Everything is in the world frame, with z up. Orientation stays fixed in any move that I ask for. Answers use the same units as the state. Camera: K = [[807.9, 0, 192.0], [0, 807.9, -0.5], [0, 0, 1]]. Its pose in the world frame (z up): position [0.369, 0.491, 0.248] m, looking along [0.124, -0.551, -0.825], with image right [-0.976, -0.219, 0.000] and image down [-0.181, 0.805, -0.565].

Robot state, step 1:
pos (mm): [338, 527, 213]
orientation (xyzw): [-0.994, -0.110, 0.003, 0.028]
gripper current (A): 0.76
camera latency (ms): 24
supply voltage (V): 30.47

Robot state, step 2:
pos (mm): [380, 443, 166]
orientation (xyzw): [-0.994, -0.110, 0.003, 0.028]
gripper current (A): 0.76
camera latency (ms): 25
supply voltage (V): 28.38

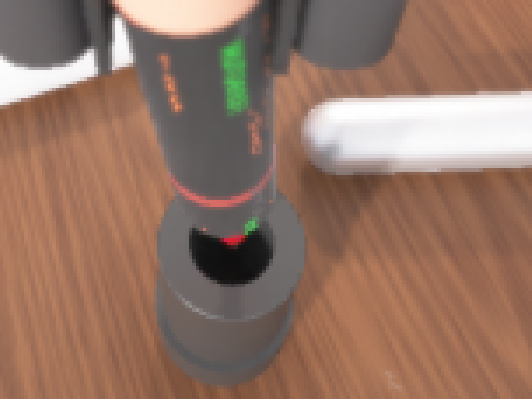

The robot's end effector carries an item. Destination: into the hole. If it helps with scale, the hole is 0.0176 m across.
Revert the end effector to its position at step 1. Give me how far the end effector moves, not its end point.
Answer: [-42, 84, 47]

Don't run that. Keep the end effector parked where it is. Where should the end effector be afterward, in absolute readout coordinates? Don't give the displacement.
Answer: [380, 443, 166]
